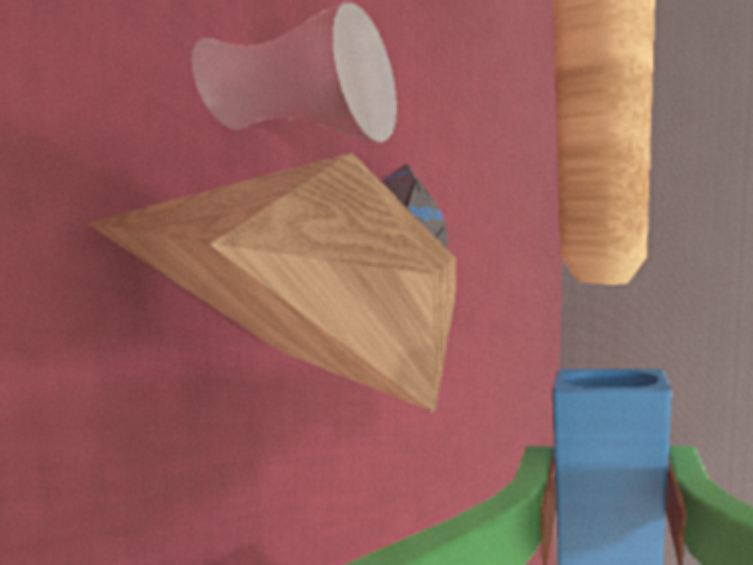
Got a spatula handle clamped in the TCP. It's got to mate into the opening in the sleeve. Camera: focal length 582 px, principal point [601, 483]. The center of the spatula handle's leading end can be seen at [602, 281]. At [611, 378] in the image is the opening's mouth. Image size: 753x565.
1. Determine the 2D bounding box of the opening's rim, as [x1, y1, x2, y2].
[563, 370, 658, 387]
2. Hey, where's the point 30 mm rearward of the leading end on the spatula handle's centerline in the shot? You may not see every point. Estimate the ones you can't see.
[602, 67]
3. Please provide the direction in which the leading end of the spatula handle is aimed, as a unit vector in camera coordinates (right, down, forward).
[0.00, 0.90, 0.43]
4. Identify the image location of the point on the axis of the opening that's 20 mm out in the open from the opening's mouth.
[612, 257]
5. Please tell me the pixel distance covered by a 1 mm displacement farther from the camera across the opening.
1.5
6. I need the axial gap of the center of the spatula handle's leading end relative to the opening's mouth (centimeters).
1.60 cm
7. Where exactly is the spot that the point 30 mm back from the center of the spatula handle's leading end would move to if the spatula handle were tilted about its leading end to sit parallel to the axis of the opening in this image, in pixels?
[602, 67]
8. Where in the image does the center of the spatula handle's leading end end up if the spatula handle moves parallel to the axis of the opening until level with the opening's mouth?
[602, 374]
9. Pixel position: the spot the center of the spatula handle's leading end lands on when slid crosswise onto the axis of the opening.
[611, 283]
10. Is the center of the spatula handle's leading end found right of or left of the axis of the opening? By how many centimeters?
left, 0.15 cm
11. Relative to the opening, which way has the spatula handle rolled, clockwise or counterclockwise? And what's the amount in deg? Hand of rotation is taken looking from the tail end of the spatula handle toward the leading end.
clockwise, 35 deg
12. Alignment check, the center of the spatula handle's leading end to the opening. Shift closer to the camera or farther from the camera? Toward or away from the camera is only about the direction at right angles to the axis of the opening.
closer
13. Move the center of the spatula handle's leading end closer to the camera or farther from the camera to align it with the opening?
closer
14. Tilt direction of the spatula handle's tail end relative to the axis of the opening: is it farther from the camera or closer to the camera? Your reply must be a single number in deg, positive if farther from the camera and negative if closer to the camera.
0
